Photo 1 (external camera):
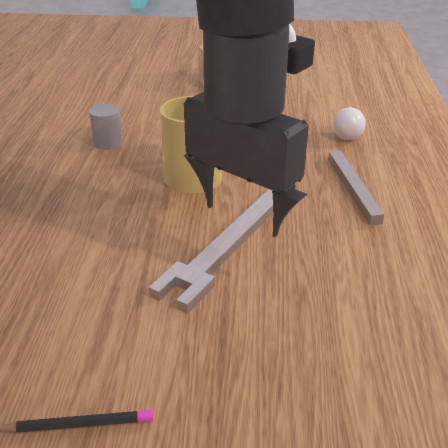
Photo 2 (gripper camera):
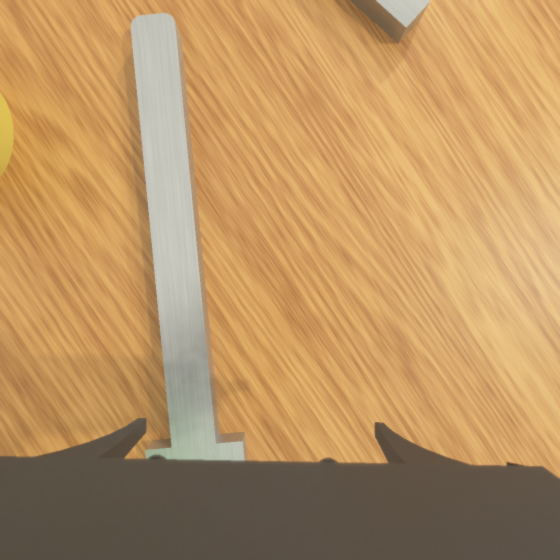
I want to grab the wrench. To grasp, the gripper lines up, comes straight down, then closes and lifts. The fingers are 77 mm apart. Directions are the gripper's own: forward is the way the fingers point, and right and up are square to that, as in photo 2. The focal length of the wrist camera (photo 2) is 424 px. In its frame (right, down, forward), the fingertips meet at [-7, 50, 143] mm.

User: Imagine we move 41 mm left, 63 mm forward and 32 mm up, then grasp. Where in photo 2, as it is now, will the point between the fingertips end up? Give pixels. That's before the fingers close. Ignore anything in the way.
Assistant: [185, 314]

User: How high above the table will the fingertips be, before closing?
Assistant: 9 mm

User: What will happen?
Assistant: It's held firmly, and lifts cleanly.

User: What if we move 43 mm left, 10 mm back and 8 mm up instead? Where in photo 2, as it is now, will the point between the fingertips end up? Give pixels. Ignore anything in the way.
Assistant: [123, 409]

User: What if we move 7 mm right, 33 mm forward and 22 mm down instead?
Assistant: [282, 453]
